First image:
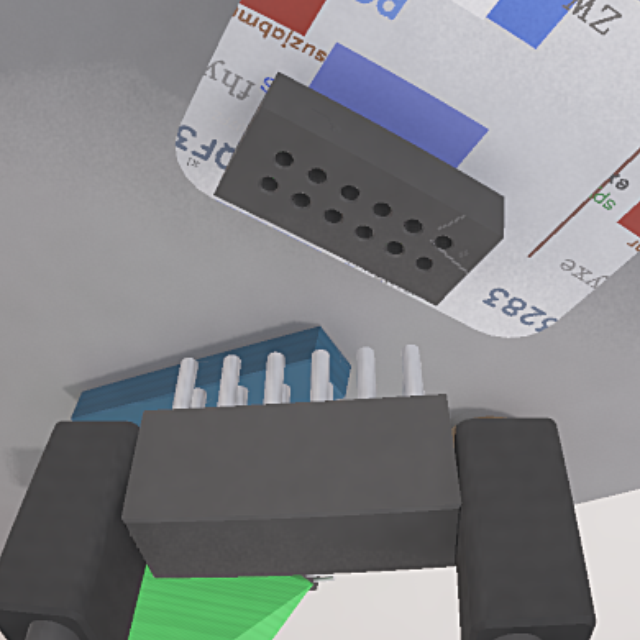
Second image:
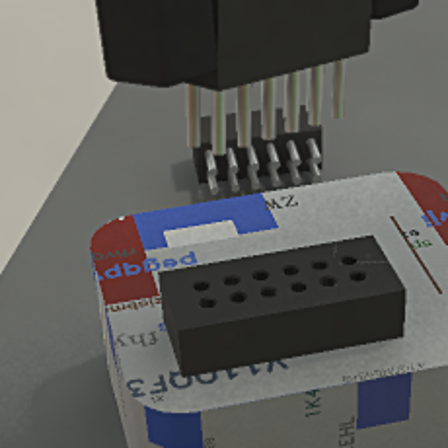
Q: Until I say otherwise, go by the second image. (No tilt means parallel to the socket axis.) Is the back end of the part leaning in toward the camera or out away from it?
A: away
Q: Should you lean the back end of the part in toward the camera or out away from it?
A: toward
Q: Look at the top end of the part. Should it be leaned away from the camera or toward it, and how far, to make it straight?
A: Toward the camera, 11 degrees
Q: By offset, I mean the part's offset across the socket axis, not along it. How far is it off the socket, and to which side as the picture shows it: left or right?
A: 1.1 mm to the left
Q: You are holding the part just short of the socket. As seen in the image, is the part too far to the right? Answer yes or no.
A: No
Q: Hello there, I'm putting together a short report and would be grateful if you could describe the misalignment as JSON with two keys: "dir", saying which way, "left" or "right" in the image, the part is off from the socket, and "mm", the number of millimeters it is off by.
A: {"dir": "left", "mm": 1.1}
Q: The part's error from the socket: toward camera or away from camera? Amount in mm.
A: Toward camera, 2.4 mm.
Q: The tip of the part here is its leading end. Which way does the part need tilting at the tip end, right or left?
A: Right
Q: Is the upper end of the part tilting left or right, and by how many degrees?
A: Right, 3 degrees
